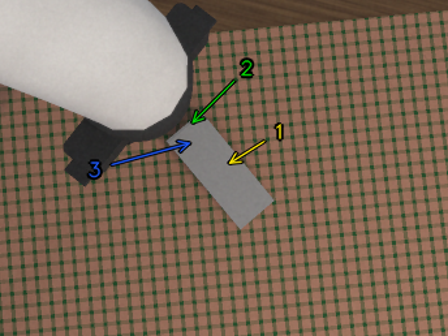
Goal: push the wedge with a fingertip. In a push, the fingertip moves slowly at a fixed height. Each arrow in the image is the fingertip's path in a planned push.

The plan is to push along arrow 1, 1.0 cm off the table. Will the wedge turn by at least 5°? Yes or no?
Yes
